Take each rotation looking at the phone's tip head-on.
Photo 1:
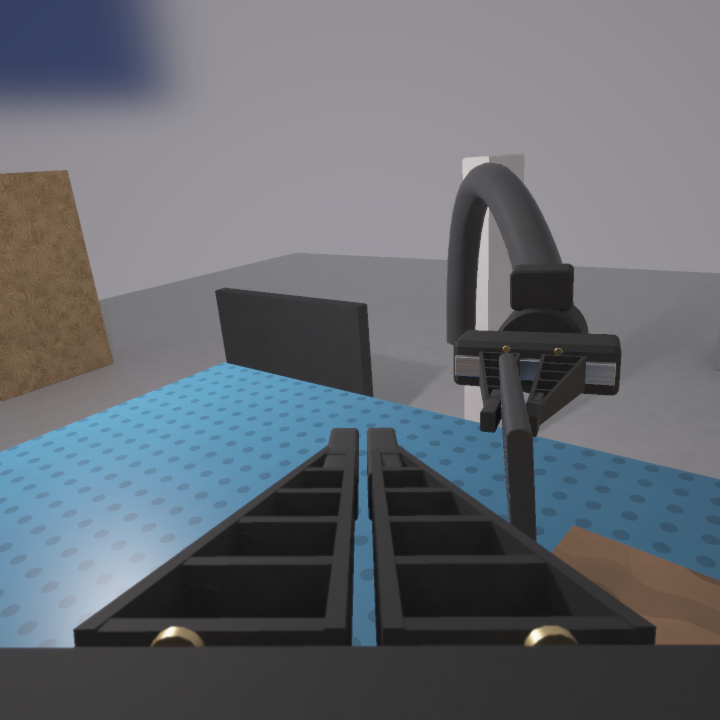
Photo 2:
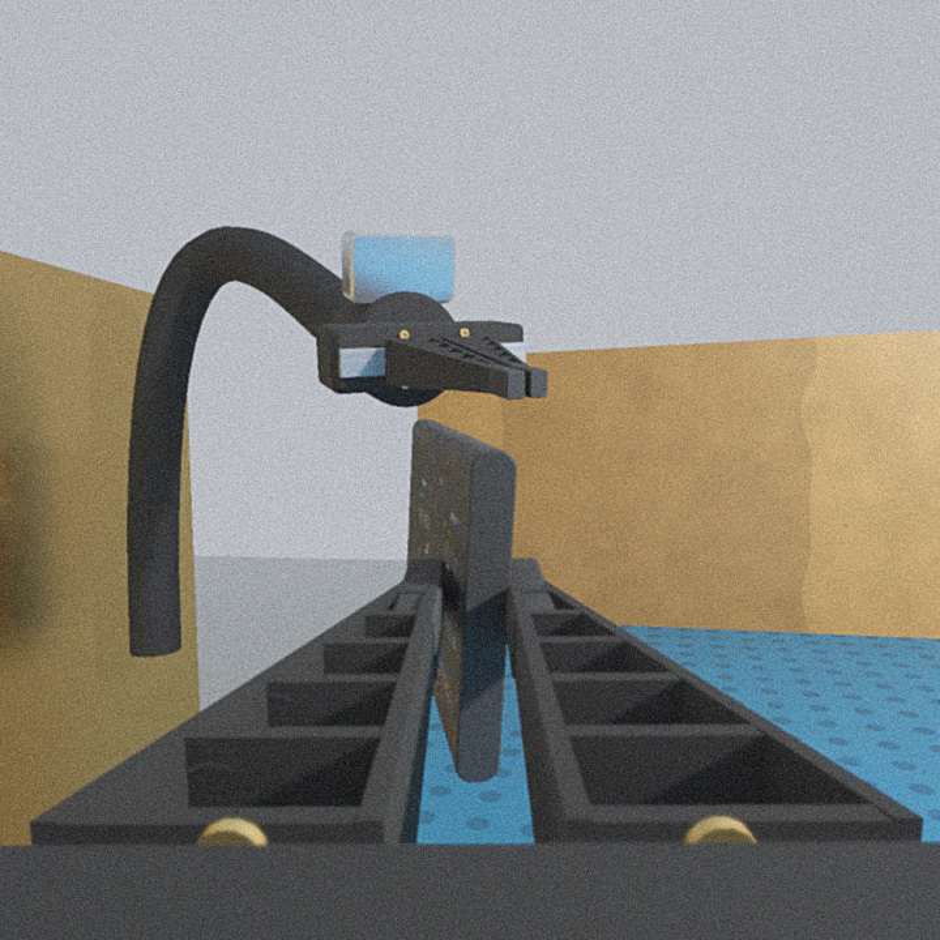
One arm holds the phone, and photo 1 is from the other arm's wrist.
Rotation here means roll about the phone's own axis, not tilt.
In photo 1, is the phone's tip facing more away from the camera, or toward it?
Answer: toward

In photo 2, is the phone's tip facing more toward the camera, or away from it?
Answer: away

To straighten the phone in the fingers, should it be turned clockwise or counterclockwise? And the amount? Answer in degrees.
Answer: clockwise, 3°
